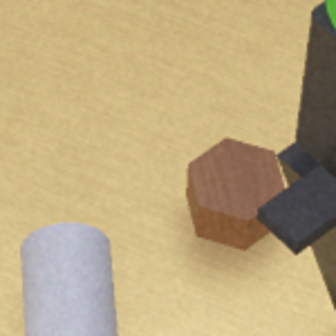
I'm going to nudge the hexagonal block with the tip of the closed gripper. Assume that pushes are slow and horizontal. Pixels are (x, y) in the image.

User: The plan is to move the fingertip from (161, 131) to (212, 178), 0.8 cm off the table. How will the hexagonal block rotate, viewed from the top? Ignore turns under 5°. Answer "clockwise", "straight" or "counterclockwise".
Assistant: straight
